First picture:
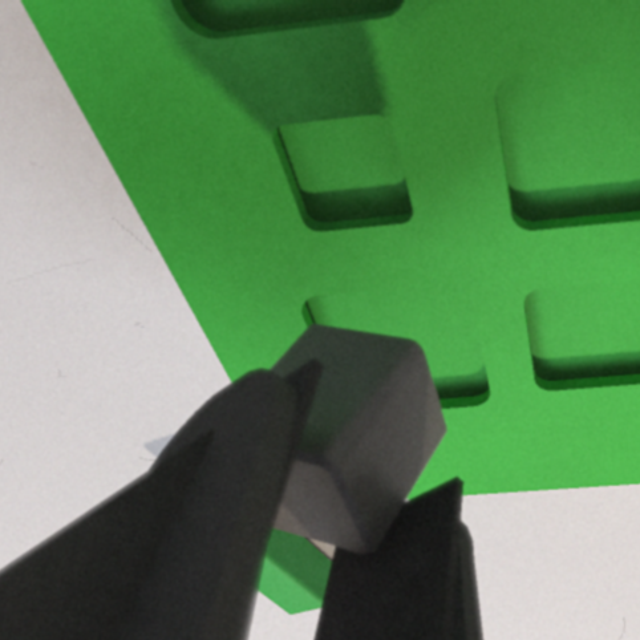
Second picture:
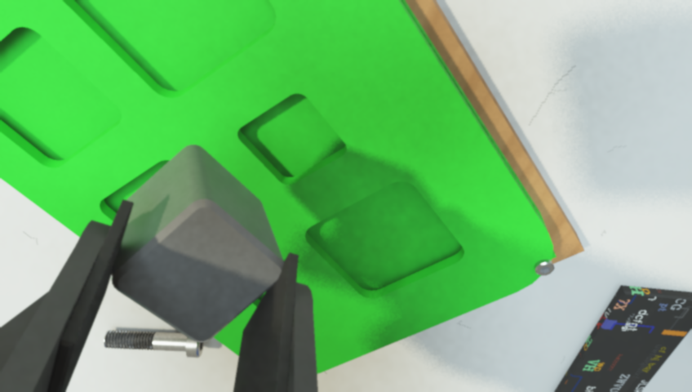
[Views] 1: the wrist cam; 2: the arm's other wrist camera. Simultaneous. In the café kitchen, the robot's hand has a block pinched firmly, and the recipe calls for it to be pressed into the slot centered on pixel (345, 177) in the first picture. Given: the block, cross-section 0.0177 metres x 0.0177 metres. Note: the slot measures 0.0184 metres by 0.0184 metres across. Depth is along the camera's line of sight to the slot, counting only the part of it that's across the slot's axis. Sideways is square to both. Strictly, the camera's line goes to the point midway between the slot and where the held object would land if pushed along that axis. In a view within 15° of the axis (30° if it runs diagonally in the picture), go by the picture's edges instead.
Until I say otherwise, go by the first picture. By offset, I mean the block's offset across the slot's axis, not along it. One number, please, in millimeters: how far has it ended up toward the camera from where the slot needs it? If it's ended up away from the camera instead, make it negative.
-9 mm

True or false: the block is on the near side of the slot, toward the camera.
False

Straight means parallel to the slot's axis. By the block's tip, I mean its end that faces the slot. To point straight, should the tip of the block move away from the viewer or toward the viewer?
away

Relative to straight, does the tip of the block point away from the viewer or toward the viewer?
toward

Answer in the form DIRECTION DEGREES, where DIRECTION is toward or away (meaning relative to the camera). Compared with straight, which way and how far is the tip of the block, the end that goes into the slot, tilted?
toward 9.2

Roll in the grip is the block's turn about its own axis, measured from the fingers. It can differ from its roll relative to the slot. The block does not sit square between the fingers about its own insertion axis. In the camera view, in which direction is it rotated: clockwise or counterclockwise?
Clockwise

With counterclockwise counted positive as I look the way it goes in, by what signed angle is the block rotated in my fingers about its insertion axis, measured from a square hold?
-26.7°

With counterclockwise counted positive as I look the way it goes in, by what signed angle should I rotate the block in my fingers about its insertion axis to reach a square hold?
26.7°

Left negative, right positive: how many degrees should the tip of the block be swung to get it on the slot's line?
-19.0°

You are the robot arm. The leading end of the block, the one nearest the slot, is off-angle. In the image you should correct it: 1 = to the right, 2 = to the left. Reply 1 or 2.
2

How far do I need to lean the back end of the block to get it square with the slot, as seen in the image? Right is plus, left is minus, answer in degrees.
19.0°

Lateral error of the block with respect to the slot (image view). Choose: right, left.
Right

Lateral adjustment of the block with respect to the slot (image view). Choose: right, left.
Left
